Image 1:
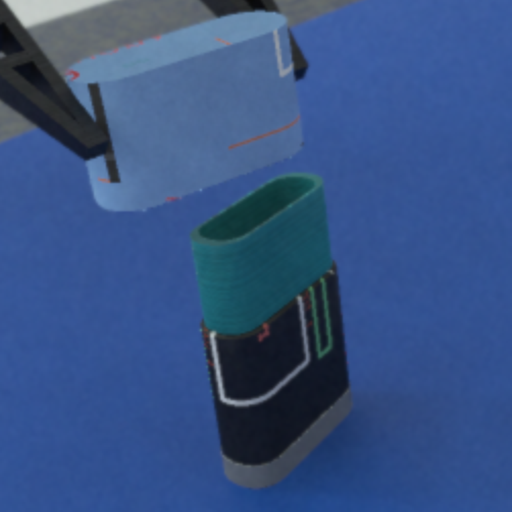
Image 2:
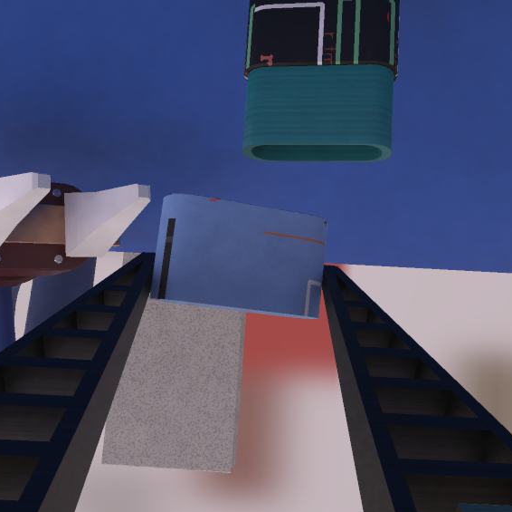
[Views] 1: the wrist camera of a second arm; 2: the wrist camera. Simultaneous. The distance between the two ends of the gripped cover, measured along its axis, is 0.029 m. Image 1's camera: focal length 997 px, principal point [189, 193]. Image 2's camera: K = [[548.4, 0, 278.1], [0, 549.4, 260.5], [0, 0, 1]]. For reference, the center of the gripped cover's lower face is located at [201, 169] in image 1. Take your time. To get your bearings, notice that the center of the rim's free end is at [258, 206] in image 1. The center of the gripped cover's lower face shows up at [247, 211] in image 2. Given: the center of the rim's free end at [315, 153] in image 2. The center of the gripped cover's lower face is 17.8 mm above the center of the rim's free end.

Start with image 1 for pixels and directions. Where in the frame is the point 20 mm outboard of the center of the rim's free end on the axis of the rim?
[248, 130]

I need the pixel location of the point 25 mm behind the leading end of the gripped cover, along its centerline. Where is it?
[181, 63]

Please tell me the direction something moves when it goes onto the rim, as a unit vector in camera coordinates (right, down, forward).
[0.15, 0.91, 0.38]

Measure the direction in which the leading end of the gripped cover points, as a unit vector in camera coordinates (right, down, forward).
[0.17, 0.89, 0.42]

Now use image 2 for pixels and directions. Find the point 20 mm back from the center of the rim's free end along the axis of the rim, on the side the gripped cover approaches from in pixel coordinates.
[312, 219]

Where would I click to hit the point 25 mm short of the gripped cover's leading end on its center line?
[237, 294]

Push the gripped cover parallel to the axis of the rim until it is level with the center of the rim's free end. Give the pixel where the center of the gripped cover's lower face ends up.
[251, 154]

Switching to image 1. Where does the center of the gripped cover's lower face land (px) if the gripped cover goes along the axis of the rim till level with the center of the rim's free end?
[212, 240]

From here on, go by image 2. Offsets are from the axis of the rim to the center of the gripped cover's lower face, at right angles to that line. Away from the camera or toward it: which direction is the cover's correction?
Toward the camera.

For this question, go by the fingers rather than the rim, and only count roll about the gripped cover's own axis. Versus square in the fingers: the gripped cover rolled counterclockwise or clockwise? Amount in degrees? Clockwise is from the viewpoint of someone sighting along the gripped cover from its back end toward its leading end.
Clockwise, 12°

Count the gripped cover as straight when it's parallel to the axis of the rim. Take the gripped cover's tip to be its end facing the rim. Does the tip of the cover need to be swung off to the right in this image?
No.

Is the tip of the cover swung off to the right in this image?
Yes.

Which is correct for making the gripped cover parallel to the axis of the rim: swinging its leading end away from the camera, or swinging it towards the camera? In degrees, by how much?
Away, 1°

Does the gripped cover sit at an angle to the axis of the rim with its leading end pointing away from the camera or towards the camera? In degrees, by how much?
Towards, 1°

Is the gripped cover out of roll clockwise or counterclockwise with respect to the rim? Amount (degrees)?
Clockwise, 25°
